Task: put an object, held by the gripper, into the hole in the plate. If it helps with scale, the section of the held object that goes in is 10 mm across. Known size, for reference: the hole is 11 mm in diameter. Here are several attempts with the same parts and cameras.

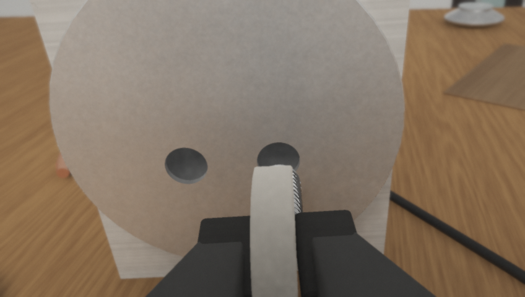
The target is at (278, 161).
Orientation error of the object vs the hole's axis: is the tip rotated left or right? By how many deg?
Right, 2 degrees
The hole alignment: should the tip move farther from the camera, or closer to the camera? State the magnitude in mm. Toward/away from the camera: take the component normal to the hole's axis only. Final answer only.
0 mm
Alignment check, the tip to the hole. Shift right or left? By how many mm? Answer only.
0 mm
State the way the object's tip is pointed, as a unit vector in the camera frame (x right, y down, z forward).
[0.04, -0.45, 0.89]

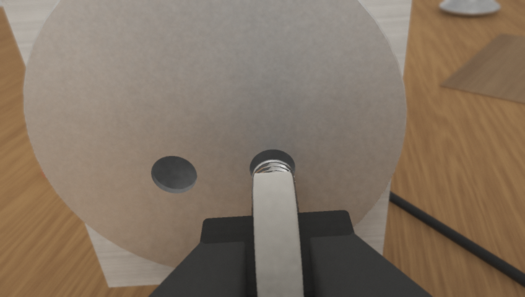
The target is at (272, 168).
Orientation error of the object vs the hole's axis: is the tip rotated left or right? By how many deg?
0 degrees
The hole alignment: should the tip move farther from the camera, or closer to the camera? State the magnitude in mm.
0 mm
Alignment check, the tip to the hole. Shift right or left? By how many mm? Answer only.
0 mm
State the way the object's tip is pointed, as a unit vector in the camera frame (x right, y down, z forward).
[-0.02, -0.52, 0.85]

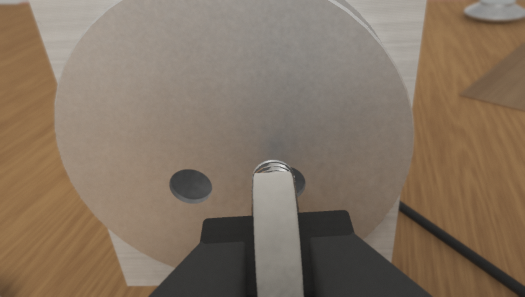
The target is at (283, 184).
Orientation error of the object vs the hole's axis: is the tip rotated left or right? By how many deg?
Left, 3 degrees
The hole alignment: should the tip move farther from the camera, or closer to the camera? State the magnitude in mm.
Farther, 6 mm
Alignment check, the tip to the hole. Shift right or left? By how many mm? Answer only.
Right, 3 mm
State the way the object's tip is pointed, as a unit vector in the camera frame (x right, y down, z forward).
[-0.02, -0.52, 0.85]

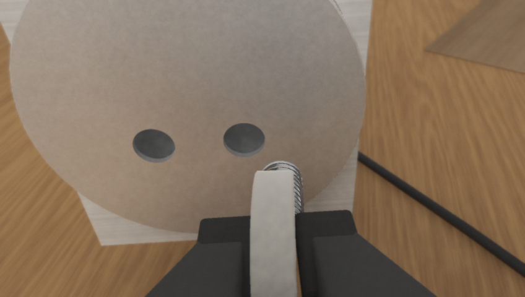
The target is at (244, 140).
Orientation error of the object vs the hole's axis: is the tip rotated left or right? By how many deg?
Right, 4 degrees
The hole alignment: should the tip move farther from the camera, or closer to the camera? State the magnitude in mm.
0 mm
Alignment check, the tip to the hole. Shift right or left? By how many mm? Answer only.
Left, 9 mm
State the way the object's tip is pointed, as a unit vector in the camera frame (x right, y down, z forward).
[0.05, -0.50, 0.86]

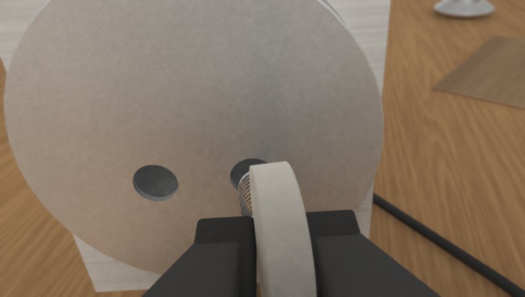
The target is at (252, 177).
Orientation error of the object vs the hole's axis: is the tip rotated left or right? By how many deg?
Left, 7 degrees
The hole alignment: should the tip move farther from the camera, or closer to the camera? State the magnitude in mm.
0 mm
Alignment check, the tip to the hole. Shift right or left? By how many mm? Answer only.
Left, 1 mm
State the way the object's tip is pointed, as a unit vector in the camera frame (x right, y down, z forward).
[-0.13, -0.40, 0.91]

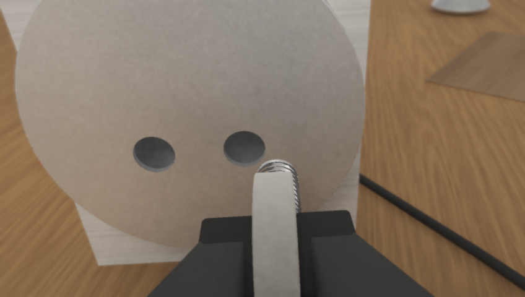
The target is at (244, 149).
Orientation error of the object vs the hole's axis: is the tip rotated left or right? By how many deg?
Right, 1 degree
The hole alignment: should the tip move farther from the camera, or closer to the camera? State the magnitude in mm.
Farther, 1 mm
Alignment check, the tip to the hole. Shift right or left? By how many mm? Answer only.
Left, 8 mm
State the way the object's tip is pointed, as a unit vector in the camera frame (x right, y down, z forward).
[0.01, -0.52, 0.85]

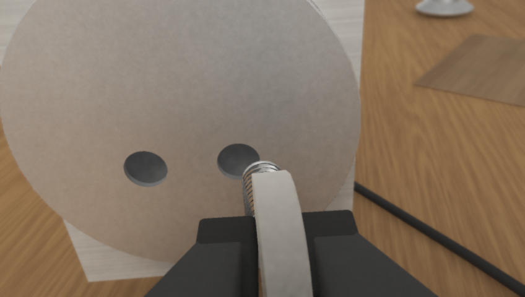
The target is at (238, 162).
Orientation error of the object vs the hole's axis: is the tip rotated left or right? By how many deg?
Left, 3 degrees
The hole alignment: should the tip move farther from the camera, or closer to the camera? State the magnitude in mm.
Farther, 2 mm
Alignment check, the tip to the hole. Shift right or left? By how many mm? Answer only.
Left, 6 mm
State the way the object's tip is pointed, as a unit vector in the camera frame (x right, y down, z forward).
[-0.10, -0.51, 0.86]

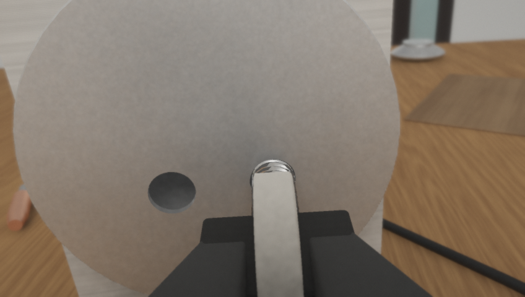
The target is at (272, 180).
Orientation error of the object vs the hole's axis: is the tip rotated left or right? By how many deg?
Right, 8 degrees
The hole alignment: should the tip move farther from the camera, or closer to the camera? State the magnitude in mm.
Farther, 2 mm
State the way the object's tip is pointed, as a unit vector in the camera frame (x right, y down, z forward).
[-0.02, -0.52, 0.85]
